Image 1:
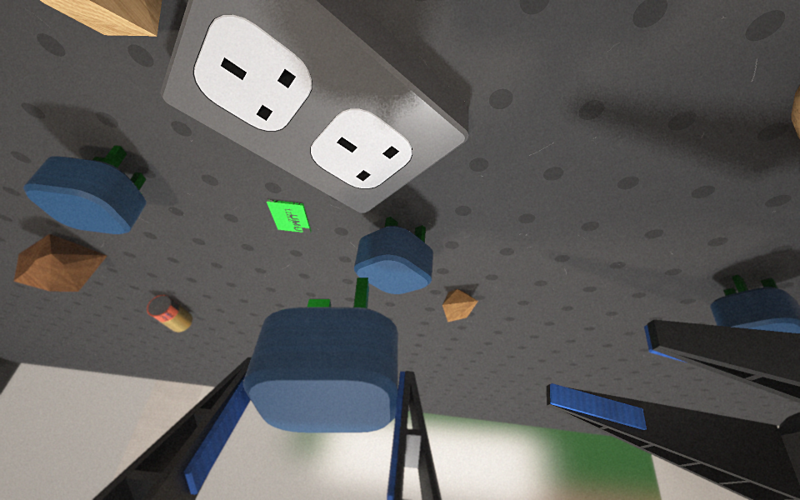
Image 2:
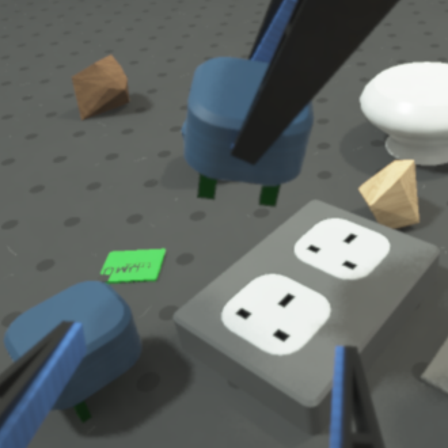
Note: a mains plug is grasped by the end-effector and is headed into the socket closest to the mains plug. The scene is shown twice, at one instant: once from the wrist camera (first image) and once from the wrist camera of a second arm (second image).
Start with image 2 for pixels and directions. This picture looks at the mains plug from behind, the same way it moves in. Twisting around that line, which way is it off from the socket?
Counterclockwise.
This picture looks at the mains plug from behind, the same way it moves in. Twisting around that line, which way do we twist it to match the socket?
Clockwise.
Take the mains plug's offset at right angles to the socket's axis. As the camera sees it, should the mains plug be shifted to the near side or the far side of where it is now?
the far side
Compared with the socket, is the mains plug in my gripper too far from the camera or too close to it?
It's too close to the camera.
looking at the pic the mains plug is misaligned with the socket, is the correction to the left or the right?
to the right
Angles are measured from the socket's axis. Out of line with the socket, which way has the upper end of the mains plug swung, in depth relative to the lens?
Toward the lens
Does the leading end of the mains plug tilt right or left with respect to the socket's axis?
Left
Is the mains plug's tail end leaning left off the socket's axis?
No
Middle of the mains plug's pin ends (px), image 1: [340, 301]
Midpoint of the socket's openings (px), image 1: [360, 153]
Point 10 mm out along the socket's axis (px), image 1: [356, 169]
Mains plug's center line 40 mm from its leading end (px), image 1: [324, 405]
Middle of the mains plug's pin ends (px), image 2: [238, 183]
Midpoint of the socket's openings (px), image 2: [275, 310]
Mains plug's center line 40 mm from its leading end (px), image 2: [253, 91]
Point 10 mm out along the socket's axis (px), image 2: [273, 294]
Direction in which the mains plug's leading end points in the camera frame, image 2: [-0.21, 0.79, 0.58]
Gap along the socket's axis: 71.5 mm
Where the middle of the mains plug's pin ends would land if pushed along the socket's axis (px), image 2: [259, 317]
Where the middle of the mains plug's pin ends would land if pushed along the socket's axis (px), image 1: [368, 166]
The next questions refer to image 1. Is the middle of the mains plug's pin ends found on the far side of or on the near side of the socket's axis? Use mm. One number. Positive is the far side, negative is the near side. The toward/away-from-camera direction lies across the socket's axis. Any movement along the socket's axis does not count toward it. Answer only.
6.5
